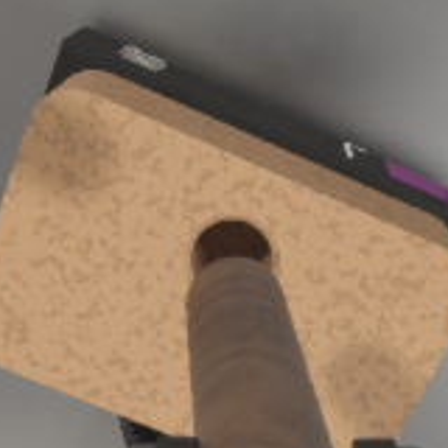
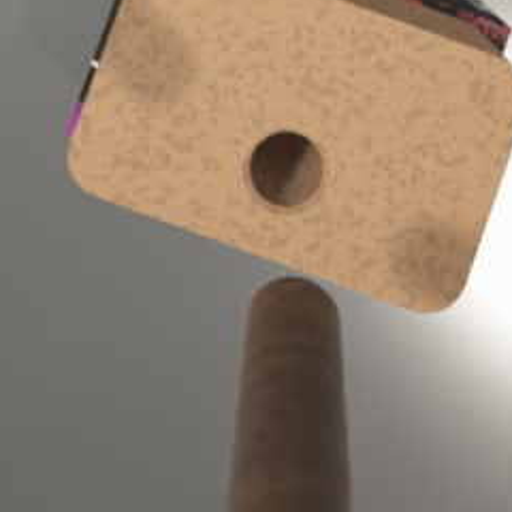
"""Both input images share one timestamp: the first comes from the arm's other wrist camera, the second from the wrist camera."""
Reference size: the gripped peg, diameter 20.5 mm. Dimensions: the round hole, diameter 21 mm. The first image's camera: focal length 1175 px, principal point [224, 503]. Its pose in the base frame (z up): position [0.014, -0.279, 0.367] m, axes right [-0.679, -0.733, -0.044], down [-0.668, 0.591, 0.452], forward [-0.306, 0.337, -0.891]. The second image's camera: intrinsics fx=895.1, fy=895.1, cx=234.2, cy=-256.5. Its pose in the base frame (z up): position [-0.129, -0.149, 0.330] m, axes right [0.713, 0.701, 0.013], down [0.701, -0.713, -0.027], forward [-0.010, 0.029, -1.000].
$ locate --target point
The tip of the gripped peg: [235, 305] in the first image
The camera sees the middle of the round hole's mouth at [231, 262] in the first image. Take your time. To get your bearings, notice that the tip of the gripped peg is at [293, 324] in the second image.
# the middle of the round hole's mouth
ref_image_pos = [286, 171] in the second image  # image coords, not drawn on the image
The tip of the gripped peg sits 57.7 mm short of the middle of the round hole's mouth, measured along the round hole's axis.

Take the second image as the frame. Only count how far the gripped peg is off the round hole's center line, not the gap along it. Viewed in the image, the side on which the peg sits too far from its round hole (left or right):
Left
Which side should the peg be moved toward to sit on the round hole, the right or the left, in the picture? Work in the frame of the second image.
right
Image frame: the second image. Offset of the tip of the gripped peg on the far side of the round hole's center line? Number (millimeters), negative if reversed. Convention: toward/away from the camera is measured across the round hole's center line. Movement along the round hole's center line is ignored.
6.5
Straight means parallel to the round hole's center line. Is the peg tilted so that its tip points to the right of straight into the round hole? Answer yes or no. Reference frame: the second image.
yes
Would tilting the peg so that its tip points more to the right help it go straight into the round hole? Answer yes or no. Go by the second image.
no
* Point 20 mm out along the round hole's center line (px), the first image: [228, 285]
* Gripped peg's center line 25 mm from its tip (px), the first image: [242, 346]
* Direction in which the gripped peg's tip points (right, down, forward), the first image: [-0.05, -0.45, 0.89]
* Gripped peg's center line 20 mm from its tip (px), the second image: [292, 388]
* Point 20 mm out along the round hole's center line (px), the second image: [292, 206]
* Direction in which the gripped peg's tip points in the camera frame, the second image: [0.08, 0.02, 1.00]
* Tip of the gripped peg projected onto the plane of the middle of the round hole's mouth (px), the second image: [277, 196]
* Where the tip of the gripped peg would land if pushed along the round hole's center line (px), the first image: [243, 235]
